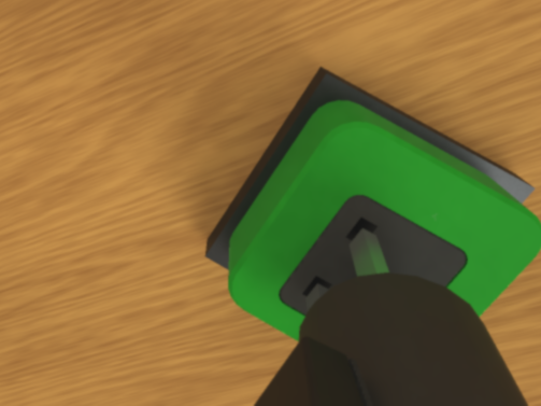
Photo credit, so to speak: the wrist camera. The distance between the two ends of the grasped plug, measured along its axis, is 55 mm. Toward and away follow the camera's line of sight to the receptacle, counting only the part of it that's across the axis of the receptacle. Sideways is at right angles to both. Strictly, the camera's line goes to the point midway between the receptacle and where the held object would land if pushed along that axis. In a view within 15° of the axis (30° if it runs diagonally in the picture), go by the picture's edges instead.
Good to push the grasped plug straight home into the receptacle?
No. Swing the grasped plug's back end 5° to the right and 3° toward the viewer, pivoting on its tip. Then guide it straight in.
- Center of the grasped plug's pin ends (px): (370, 283)
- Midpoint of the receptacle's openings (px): (368, 278)
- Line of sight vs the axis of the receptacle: 38°
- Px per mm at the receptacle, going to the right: 3.7
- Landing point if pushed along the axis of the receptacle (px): (368, 279)
